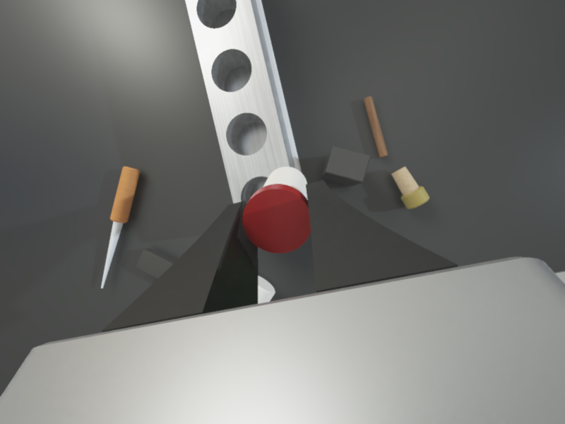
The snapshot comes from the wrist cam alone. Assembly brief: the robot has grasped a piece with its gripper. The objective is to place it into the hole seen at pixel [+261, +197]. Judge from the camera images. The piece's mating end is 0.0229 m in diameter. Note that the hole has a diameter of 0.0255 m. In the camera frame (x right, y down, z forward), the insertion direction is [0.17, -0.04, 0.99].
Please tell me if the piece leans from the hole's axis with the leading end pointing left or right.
Left
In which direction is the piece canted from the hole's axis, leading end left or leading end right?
Left
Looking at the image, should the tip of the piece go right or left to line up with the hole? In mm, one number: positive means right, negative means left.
-16.8
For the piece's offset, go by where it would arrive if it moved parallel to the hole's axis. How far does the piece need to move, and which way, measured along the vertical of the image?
6.1 mm toward the bottom
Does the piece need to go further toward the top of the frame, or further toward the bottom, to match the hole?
Further toward the bottom
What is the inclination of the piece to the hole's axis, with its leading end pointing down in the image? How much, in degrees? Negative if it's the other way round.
-18
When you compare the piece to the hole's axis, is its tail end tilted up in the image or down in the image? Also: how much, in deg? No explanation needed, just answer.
Down, 18°
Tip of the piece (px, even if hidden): (286, 186)
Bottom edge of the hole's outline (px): (261, 218)
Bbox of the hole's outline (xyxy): [240, 176, 282, 218]
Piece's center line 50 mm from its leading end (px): (277, 222)
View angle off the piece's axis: 17°
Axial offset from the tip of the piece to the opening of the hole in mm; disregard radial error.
Unclear from nearly end-on: probably 0 to 12 mm. A look from the side would help.
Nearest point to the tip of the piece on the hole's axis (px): (257, 197)
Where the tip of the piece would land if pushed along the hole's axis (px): (289, 187)
